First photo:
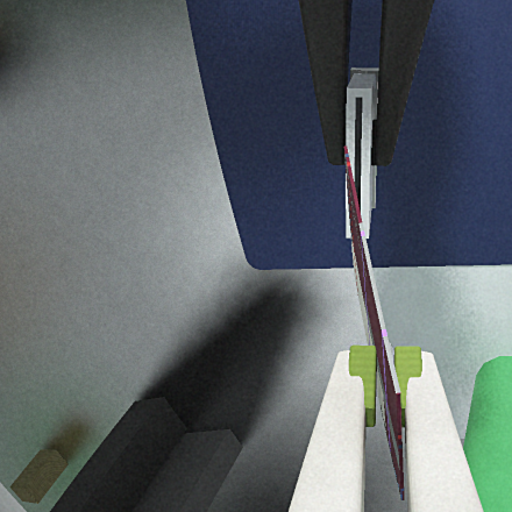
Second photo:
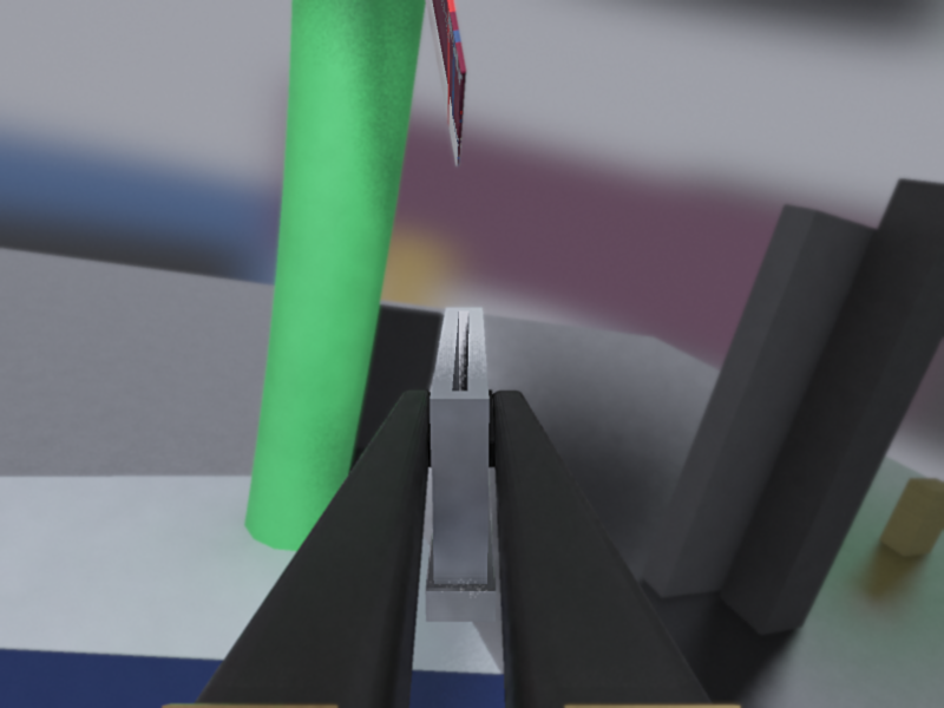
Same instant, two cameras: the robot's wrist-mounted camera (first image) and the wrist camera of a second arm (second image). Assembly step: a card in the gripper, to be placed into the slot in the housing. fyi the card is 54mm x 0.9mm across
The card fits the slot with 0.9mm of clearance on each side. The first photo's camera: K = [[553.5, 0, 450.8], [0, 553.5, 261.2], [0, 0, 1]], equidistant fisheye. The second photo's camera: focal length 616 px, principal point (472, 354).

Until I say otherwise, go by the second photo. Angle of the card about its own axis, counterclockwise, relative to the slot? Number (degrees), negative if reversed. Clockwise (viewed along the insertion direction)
4
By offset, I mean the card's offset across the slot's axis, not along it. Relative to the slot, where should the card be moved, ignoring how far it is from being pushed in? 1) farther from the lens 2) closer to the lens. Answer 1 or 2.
2
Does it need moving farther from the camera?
No.
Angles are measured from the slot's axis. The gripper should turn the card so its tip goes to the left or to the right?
So the tip goes to the left.
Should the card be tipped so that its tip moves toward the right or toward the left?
Its tip should move toward the left.
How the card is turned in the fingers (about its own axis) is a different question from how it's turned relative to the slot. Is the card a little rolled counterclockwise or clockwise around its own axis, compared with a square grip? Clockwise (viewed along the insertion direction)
Counterclockwise
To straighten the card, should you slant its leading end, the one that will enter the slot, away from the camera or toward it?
away
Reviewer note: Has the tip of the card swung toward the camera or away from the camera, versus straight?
The tip has swung 15° toward the camera.
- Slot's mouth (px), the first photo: (357, 166)
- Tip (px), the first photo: (350, 216)
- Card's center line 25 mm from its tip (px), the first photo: (360, 269)
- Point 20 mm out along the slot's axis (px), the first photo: (354, 184)
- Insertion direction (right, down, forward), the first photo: [-0.09, -0.48, 0.87]
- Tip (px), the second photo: (460, 130)
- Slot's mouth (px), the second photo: (462, 342)
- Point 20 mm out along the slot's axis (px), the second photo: (461, 246)
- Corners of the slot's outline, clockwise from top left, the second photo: (458, 310), (469, 310), (467, 391), (451, 391)
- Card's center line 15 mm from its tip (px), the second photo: (445, 51)
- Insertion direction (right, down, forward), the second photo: [0.00, 0.95, 0.31]
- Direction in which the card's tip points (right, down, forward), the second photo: [0.18, 0.98, 0.05]
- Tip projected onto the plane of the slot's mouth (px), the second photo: (461, 338)
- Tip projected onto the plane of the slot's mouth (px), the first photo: (358, 173)
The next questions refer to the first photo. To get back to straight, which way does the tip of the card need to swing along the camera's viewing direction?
Away from the camera
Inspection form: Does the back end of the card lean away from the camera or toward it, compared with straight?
The back end leans 13° away from the camera.
